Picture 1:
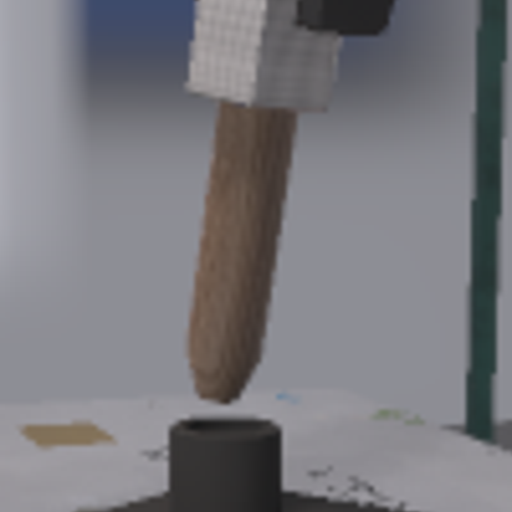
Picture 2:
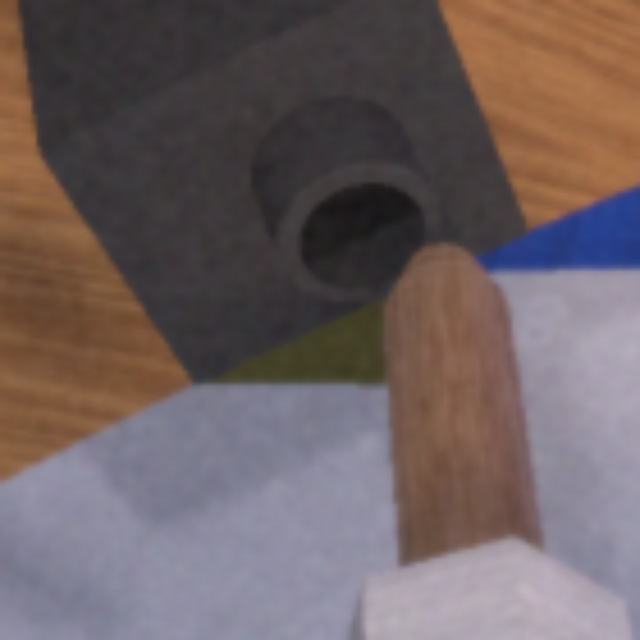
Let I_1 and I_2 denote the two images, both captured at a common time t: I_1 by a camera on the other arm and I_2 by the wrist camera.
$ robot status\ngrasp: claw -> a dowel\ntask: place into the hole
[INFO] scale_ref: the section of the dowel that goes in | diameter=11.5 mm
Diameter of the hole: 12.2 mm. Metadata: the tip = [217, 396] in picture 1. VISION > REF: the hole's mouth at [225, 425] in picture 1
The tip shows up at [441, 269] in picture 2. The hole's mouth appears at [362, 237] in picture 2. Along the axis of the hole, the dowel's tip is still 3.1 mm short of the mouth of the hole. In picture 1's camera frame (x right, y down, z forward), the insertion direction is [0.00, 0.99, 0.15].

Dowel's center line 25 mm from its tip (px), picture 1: [240, 235]

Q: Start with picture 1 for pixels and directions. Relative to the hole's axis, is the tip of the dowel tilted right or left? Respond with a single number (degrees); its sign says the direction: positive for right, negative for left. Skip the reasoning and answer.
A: -7.4

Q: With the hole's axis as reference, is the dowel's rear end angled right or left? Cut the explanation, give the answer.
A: Right
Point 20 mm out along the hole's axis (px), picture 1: [226, 289]
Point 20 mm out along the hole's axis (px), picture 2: [417, 365]

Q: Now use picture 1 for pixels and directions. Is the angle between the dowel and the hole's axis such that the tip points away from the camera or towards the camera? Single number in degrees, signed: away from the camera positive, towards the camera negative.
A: 9.4

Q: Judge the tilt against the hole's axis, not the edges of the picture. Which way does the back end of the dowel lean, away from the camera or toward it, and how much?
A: Toward the camera, 9.4 degrees.

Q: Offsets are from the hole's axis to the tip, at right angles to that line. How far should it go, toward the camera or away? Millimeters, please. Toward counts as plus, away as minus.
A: +7.3 mm

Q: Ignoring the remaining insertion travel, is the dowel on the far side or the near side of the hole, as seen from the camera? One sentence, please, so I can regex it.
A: It is on the far side.
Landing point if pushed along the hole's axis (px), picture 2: [432, 251]
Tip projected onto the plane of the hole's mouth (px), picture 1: [217, 416]
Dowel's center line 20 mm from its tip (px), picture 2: [456, 409]

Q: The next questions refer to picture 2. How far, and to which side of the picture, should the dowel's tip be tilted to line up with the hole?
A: 11.6° to the left
